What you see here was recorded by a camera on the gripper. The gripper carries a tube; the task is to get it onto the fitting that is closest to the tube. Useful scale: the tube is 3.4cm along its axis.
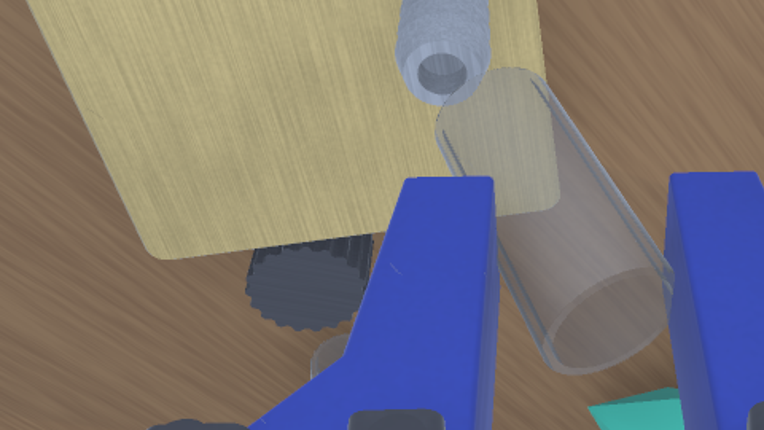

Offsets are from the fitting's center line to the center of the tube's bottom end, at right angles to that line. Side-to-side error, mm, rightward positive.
6.7 mm
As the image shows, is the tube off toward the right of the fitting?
Yes
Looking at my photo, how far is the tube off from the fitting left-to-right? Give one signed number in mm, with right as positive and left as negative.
+6.7 mm
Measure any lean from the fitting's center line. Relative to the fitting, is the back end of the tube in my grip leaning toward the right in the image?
Yes
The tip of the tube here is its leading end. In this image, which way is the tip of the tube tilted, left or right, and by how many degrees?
Left, 20 degrees
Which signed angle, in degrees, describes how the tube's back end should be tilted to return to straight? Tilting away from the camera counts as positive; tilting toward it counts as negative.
-6°
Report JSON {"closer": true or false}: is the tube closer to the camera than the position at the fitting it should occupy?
{"closer": false}
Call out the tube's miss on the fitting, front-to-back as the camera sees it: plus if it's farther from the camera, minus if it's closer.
+0.6 mm
